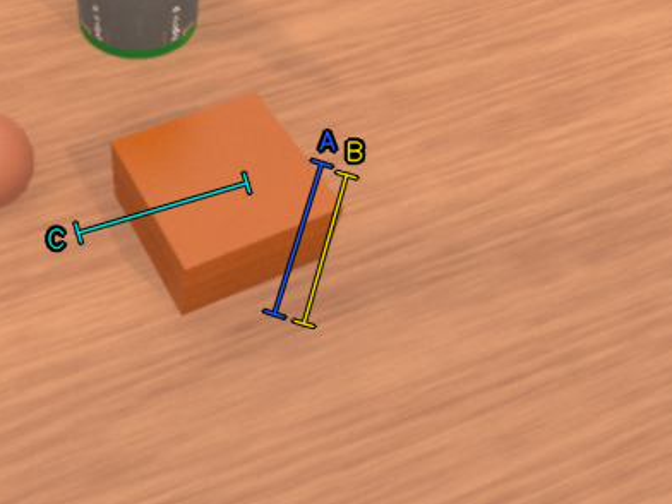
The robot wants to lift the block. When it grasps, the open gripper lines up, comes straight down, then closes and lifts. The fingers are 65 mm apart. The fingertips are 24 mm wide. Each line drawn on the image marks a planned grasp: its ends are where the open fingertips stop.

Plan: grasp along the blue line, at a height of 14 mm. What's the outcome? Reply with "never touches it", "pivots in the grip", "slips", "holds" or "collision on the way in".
slips
